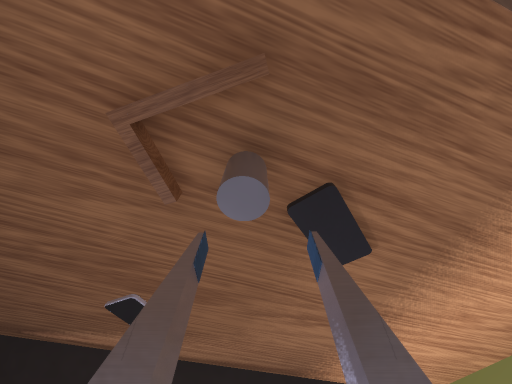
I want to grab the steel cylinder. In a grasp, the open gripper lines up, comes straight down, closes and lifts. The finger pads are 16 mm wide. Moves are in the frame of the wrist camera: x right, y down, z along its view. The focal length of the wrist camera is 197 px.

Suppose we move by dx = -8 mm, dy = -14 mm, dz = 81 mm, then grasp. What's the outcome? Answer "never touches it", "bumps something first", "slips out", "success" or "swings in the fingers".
slips out

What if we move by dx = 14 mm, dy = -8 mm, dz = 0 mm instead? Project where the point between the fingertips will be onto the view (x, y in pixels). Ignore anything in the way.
(279, 226)

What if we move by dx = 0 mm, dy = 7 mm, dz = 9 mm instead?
(257, 246)

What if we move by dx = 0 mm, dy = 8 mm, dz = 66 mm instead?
(257, 231)

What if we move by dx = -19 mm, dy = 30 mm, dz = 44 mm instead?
(235, 261)

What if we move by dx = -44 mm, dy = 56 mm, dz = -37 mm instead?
(161, 380)

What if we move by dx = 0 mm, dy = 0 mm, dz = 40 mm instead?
(257, 228)

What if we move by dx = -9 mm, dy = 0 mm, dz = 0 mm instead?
(244, 239)

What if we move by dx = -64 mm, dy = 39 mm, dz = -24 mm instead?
(136, 324)
